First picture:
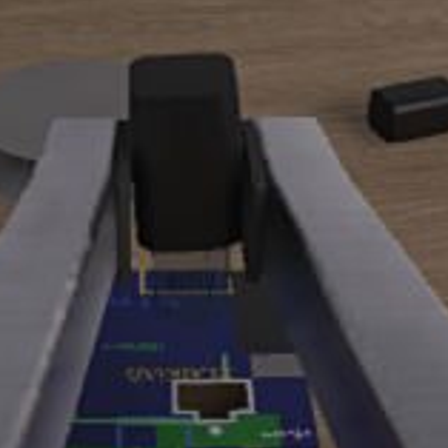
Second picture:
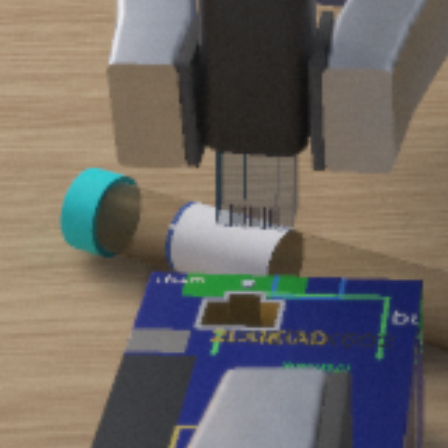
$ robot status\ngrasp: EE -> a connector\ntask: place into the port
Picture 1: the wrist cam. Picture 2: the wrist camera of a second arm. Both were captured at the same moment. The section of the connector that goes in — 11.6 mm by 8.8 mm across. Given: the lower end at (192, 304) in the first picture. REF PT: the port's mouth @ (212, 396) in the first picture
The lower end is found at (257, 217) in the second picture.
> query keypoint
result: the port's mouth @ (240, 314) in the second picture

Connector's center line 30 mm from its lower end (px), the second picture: (258, 41)
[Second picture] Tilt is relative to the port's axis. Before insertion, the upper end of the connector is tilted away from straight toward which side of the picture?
Right
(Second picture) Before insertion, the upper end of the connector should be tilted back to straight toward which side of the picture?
Left
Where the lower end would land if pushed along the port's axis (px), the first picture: (188, 392)
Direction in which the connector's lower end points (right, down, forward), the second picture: [-0.07, 0.83, 0.55]
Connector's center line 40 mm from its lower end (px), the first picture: (181, 77)
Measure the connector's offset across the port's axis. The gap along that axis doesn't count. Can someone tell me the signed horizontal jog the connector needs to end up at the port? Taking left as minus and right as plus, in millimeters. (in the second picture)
-4 mm
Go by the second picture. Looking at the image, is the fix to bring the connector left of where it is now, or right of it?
The fix is to bring it left.
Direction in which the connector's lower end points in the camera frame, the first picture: [0.06, 0.91, 0.41]
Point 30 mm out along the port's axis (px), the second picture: (228, 151)
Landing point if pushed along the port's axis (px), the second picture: (264, 319)
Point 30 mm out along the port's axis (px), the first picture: (220, 252)
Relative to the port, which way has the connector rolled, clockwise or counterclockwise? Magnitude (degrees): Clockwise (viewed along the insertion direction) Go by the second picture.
Counterclockwise, 0.5°
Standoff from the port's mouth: 19 mm
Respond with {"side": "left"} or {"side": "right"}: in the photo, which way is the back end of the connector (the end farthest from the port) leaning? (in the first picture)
{"side": "left"}
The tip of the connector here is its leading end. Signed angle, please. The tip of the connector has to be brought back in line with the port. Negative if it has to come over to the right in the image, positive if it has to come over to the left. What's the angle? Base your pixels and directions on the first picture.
3.6°
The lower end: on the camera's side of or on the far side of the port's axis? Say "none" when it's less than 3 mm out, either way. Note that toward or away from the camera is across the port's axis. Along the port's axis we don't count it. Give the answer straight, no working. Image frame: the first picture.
none
